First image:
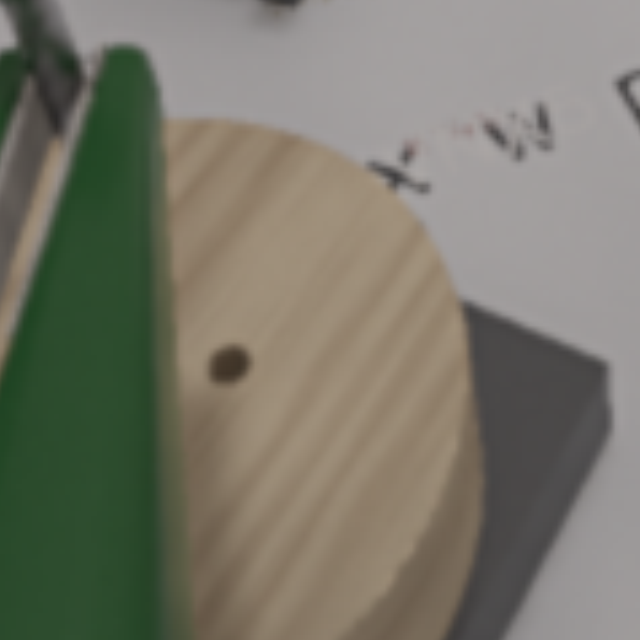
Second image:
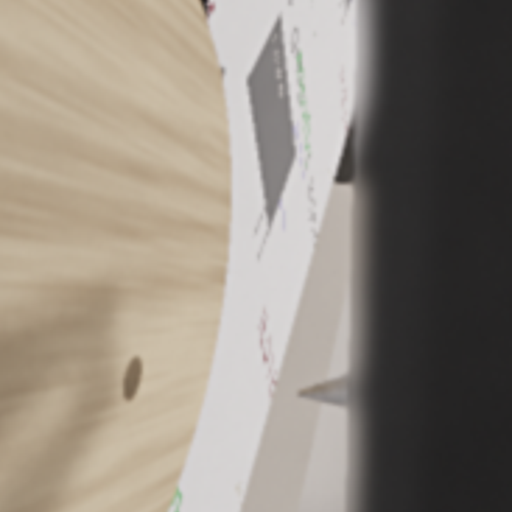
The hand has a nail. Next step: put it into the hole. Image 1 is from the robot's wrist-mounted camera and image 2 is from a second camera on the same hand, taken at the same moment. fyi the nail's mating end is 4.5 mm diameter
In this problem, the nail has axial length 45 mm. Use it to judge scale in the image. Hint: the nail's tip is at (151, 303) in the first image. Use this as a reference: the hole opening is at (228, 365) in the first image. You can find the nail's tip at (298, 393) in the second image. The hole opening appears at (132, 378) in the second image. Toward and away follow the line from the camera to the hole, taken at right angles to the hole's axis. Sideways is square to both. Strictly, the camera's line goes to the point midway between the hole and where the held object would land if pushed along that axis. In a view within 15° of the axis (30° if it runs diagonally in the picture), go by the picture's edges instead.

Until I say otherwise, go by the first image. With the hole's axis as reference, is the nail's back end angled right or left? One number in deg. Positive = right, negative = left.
-1
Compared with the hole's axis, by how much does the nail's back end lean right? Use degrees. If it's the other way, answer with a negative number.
-1
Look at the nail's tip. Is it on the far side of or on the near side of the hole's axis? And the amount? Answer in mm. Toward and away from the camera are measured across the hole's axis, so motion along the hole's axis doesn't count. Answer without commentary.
Near side, 3.6 mm
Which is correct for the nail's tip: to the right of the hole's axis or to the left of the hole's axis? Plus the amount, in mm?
Left, 5.4 mm
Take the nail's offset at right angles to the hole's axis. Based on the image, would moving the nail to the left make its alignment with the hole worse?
Yes
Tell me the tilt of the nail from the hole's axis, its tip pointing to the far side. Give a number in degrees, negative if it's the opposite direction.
-7
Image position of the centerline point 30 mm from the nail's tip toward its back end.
(64, 88)
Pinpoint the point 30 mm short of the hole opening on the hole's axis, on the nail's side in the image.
(175, 205)
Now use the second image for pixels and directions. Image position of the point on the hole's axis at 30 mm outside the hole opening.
(384, 395)
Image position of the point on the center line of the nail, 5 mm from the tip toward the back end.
(343, 390)
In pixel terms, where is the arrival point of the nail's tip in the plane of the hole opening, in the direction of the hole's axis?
(108, 381)
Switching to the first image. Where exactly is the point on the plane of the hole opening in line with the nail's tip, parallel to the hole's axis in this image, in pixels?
(192, 409)
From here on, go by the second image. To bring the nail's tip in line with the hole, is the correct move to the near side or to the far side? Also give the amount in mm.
Far side, 6.4 mm
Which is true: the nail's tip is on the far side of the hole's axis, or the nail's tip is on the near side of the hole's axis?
Near side
